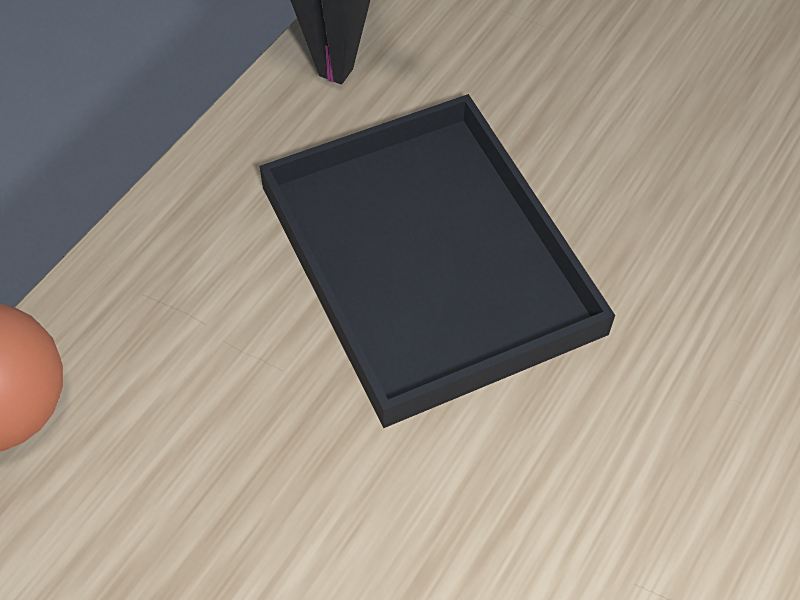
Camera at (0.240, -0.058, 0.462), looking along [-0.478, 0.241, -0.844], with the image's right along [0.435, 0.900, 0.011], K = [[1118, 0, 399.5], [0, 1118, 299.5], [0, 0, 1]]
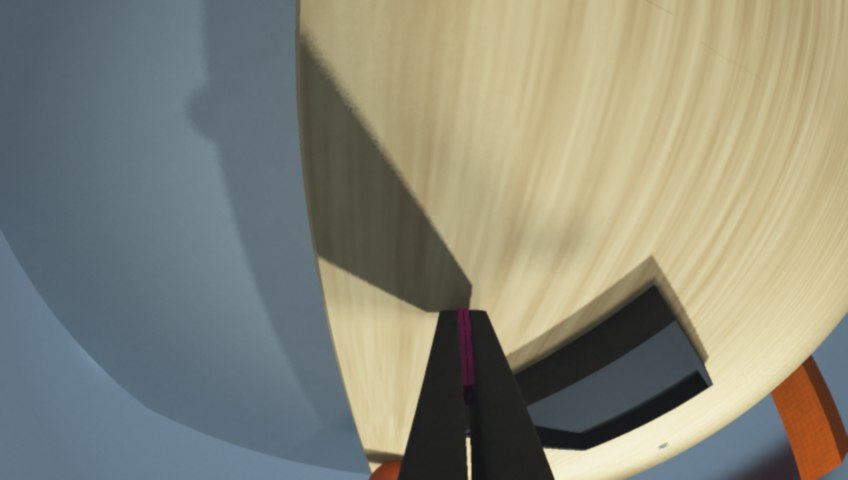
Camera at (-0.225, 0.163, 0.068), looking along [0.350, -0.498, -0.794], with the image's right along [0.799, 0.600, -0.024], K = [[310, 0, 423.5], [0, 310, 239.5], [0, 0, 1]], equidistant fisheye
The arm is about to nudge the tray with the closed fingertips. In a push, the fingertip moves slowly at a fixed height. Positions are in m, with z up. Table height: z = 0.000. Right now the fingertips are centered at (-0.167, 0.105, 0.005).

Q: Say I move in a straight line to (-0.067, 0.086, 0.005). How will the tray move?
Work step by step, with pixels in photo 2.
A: The push goes from (461, 320) to (571, 397).
In photo 2, it goes mostly right.
The center of mass is at (608, 396).
The push's line passes below the center of mass.
Pushing right, below the center of mass, turns it counterclockwise.
Answer: It slides, and turns counterclockwise by about 10° (seen from above).
